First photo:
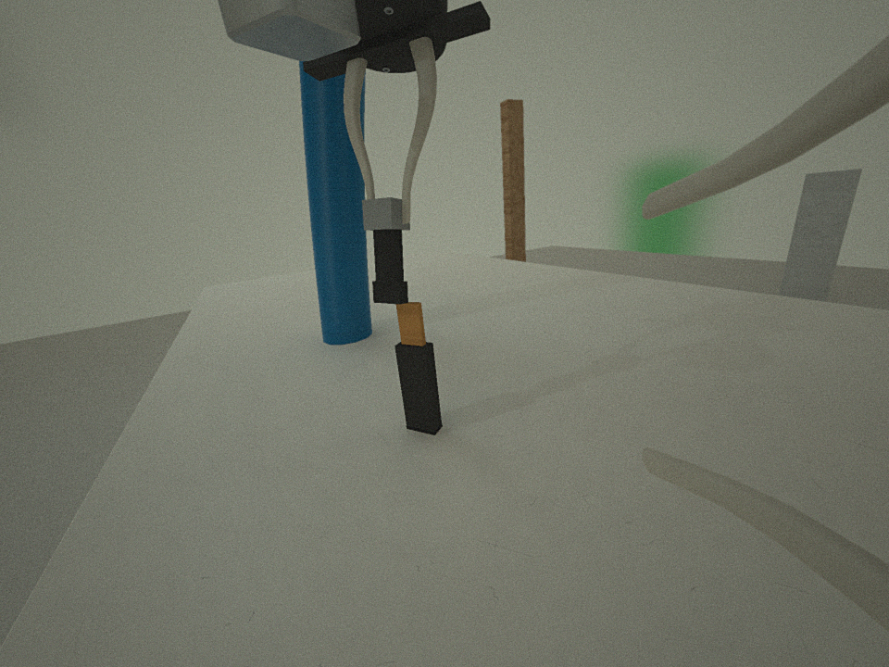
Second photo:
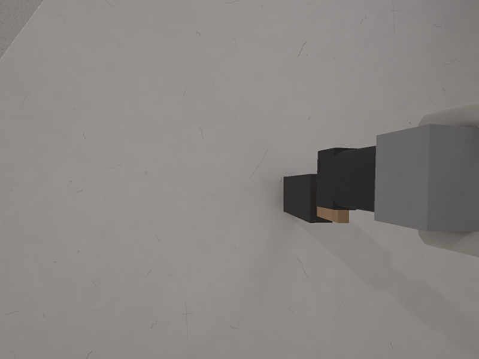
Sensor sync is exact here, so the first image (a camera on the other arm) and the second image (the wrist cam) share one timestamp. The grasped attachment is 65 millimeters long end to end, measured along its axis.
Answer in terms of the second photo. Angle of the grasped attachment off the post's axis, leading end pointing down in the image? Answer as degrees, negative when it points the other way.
0
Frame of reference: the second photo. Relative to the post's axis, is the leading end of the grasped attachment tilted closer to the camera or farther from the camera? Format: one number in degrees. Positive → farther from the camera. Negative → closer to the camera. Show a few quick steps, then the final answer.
Leading end at (327, 178)
50 mm back along its center line: (418, 179)
If it were straight, that would be at (392, 175)
The difference has a component of 27.2 px farther from the camera
At about 3.89 px/mm, that's 27.2 / 3.89 = 7.0 mm
Its rear end leans asin(7.0 / 50) = 8° that way, so its leading end points closer to the camera
So: -8
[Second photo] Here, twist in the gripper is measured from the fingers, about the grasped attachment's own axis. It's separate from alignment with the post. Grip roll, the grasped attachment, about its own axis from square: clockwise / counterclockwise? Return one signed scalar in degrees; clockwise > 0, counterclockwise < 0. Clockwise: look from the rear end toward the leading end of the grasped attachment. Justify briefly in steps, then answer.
Across its leading end, its midline runs from (326, 206) to (328, 151)
Square in the fingers, that would run from (327, 206) to (327, 151)
So it's rolled about 2° clockwise
So: 2
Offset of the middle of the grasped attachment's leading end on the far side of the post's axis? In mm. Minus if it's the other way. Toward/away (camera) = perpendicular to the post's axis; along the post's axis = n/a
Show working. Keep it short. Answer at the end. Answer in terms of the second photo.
The second photo: leading end at (327, 178), post at (343, 201)
The first photo: leading end at (390, 302), post at (408, 302)
Let g be the gap along the axis, d the offset away from the second photo's camera, and s the offset downward in the second photo
s ≈ -8.8 mm
In the second photo it looks -7.2 mm out along the axis: 0.36 g + 0.93 d + 0.08 s = -7.2
In the first photo it looks 1.4 mm out along the axis: 0.97 g + 0.19 d - 0.15 s = 1.4
Solving: g = 1.6 mm, d = -7.6 mm
So: -7.6
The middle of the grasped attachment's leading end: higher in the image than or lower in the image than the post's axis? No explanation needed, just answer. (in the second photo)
Higher
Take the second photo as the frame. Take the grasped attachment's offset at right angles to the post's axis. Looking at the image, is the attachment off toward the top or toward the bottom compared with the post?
It's off toward the top of the image.
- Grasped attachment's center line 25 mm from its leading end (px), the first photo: (389, 264)
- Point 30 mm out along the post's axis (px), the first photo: (402, 257)
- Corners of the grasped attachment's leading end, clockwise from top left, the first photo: (373, 302), (381, 300), (408, 302), (400, 304)
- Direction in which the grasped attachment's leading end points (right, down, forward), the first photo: [0.01, 0.97, 0.22]
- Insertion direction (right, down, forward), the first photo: [0.09, 0.94, 0.34]
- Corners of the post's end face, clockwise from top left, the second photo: (337, 180), (348, 180), (349, 223), (338, 223)
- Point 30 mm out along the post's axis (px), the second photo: (378, 206)
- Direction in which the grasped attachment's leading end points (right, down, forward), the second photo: [-0.19, 0.00, 0.98]
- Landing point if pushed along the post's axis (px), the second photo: (326, 179)
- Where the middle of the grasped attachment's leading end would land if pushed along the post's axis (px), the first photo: (391, 305)
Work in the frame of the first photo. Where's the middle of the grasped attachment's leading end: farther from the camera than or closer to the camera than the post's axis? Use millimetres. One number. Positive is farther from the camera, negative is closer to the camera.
-0.4
